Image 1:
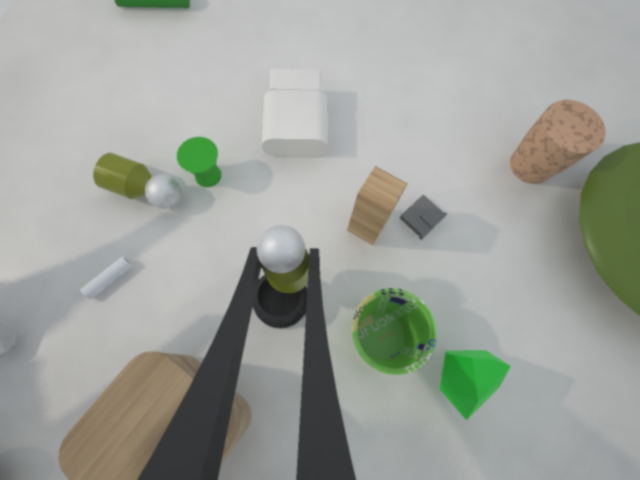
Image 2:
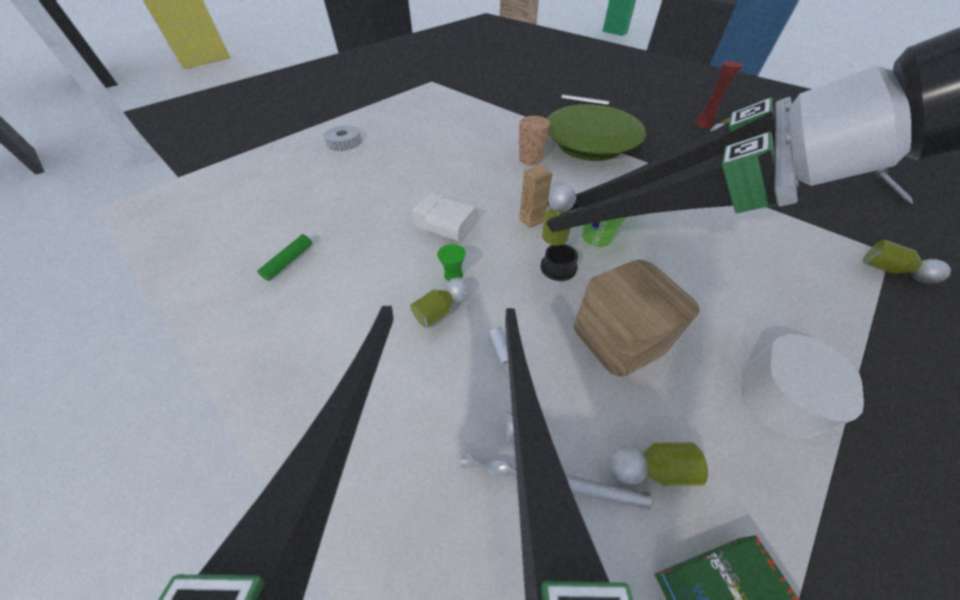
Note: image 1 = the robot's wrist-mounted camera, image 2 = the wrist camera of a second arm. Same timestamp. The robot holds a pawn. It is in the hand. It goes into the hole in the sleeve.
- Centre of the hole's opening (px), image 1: [279, 294]
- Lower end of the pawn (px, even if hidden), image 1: [288, 271]
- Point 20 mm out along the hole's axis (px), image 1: [275, 286]
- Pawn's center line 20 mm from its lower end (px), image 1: [284, 259]
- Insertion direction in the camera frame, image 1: [-0.03, 0.32, 0.95]
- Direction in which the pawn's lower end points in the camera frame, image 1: [0.01, 0.33, 0.94]
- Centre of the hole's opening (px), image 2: [561, 254]
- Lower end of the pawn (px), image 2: [554, 236]
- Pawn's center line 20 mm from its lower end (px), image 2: [558, 215]
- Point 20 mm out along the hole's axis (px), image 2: [566, 234]
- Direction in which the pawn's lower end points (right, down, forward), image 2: [0.03, 0.61, 0.79]
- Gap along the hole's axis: 10.6 mm
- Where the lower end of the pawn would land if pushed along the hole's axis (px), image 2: [552, 246]
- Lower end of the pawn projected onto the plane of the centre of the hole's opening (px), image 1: [289, 276]
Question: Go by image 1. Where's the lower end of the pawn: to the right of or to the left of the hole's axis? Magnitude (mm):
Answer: 5.0 mm right
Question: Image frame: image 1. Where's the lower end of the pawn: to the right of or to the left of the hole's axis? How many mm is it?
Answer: 5.0 mm right
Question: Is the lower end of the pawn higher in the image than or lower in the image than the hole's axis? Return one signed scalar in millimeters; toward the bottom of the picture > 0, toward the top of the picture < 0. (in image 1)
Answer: -9.1
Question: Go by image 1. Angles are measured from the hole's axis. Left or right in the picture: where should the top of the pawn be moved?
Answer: Right
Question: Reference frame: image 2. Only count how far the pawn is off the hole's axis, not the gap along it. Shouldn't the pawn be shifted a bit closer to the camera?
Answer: Yes
